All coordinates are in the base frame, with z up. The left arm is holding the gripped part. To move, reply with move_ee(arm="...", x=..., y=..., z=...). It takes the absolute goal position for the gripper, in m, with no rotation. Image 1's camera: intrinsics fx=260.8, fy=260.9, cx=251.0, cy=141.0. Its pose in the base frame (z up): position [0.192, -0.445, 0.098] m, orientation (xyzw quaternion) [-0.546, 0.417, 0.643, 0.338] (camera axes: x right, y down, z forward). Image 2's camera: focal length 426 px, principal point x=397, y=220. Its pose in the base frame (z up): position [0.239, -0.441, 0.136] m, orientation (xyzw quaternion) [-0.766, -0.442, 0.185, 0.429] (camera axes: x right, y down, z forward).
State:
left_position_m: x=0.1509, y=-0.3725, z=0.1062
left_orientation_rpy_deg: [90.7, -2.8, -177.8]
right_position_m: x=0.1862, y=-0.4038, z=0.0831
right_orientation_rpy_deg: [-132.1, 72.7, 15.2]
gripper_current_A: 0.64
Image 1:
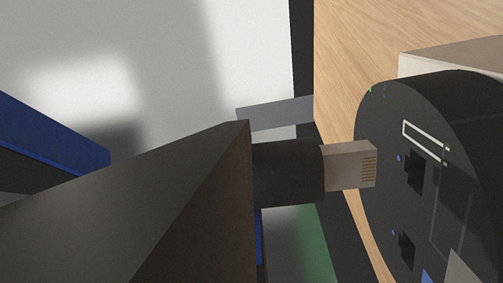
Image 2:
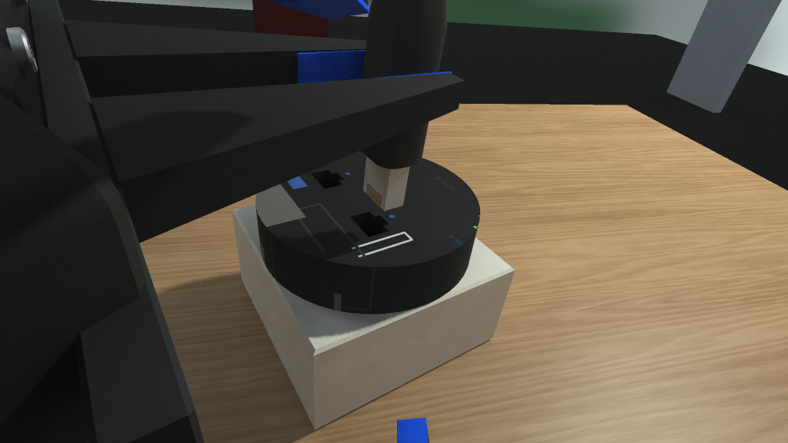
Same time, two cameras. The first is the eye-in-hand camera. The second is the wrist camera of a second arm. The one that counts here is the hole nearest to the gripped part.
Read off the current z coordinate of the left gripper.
0.1062
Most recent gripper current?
0.64 A
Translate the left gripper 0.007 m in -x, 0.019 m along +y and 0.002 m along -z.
move_ee(arm="left", x=0.1439, y=-0.3535, z=0.1042)
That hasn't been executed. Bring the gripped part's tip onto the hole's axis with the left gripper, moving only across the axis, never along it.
move_ee(arm="left", x=0.1459, y=-0.3735, z=0.1062)
